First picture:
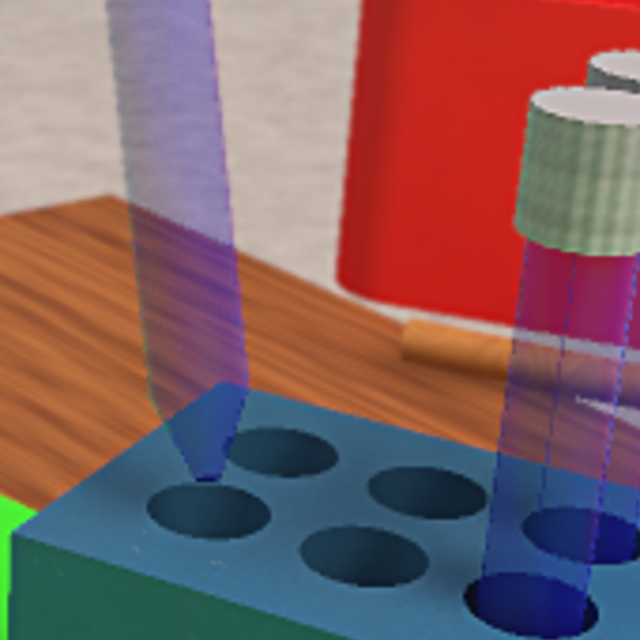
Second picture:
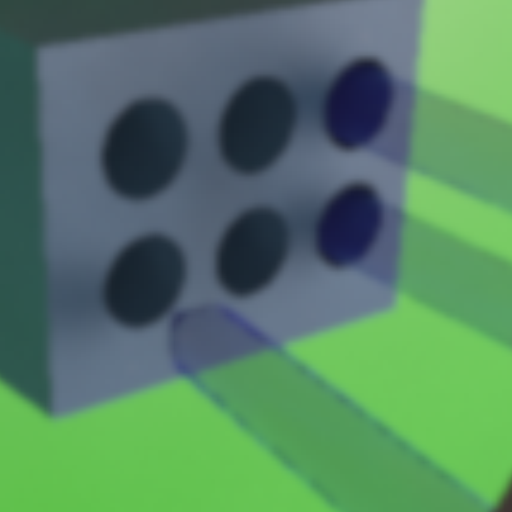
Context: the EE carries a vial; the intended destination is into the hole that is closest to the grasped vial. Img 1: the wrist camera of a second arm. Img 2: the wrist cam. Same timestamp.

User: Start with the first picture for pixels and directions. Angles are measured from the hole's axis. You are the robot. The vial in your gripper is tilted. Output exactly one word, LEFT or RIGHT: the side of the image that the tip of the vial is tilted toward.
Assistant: RIGHT
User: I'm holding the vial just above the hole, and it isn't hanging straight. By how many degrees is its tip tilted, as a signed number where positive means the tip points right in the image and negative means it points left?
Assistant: 10°
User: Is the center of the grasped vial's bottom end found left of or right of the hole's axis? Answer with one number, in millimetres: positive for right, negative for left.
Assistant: -0.4
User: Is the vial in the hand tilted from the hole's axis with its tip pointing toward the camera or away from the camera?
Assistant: toward
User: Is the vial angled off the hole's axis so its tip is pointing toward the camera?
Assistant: yes
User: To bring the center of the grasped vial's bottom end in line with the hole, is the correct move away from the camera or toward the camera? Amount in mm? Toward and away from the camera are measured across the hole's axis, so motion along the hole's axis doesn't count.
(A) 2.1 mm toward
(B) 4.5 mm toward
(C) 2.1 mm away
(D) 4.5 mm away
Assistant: D
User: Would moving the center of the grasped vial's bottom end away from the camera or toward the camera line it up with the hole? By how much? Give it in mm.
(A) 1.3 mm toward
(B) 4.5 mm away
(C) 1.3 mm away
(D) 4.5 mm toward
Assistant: B
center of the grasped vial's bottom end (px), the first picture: (208, 479)
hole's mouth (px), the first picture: (209, 510)
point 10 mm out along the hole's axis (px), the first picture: (214, 436)
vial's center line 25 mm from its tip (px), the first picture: (186, 272)
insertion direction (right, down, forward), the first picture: [-0.06, 0.93, 0.37]
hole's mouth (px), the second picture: (145, 281)
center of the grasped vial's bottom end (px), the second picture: (180, 320)
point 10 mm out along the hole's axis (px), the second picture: (186, 305)
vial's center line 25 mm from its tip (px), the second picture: (251, 378)
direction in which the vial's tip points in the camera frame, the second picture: [-0.48, -0.43, 0.76]
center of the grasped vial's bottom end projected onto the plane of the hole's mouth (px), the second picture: (154, 305)
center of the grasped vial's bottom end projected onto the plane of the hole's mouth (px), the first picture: (204, 527)
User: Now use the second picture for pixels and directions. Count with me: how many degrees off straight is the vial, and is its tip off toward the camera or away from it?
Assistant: 15 degrees, away from the camera.
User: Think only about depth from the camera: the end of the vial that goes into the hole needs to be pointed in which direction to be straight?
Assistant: Toward the camera
